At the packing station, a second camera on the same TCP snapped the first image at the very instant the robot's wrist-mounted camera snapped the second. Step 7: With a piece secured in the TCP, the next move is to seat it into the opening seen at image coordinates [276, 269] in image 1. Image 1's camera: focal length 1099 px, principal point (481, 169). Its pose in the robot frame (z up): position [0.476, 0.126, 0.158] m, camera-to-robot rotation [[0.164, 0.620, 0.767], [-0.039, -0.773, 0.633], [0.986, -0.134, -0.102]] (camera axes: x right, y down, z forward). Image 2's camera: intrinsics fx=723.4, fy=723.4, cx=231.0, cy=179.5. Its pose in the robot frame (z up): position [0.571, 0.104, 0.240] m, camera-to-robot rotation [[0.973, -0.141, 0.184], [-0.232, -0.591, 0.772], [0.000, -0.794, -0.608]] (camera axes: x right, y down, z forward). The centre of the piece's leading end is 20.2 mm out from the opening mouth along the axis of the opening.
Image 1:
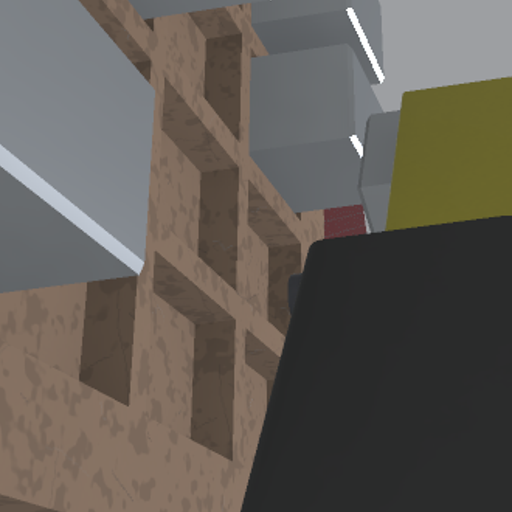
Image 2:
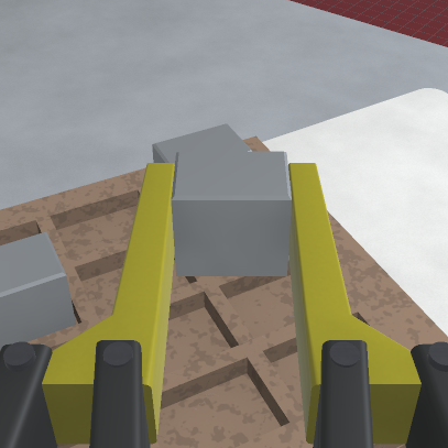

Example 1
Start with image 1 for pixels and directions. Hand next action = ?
Turn the piece 27° anticlockwise, as seen from its back end. Shift the piece 6 mm toward the bottom of the picture and 13 mm further from the camera. Then guide it straight in.
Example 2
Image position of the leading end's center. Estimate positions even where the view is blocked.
(380, 217)
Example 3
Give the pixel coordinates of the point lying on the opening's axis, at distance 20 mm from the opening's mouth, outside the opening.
(401, 253)
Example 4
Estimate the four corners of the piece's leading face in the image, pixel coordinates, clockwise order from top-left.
(366, 121), (400, 240), (395, 311), (357, 189)
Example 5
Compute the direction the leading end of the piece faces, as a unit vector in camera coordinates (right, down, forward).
[-0.99, 0.14, 0.10]
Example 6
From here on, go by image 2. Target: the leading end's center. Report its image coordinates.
(231, 252)
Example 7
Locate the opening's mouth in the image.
(282, 293)
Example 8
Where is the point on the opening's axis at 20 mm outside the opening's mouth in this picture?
(286, 233)
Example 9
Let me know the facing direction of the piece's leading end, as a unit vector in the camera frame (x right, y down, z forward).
[0.00, 0.80, 0.60]
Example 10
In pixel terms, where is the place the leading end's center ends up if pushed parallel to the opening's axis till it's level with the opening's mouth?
(231, 312)
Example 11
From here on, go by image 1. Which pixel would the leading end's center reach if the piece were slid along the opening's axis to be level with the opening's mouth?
(244, 235)
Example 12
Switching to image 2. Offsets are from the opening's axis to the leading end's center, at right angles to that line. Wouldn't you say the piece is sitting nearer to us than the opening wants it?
Yes
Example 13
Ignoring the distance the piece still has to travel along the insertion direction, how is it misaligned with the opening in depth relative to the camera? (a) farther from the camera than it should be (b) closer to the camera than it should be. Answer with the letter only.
b
